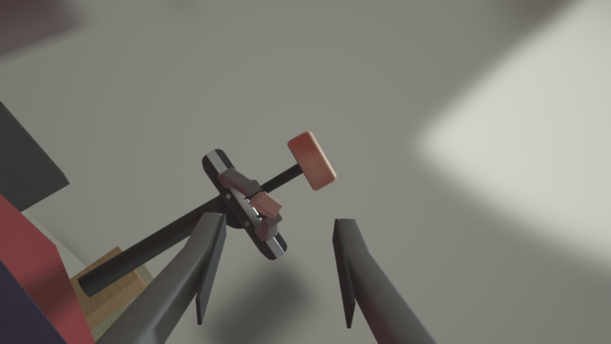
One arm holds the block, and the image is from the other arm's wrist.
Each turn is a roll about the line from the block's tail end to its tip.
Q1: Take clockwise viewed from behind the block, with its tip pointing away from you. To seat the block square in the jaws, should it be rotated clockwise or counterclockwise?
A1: Counterclockwise

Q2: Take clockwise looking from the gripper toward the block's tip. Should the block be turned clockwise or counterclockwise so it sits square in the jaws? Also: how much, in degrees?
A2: Counterclockwise, 19°
